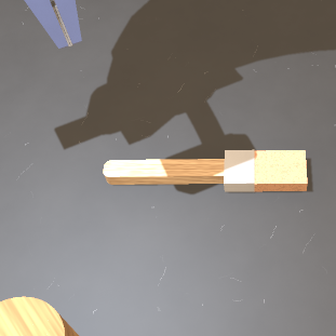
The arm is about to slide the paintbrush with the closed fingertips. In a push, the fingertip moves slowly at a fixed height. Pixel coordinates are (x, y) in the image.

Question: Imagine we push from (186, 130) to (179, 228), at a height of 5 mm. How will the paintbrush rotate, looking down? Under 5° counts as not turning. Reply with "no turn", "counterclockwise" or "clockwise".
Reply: counterclockwise
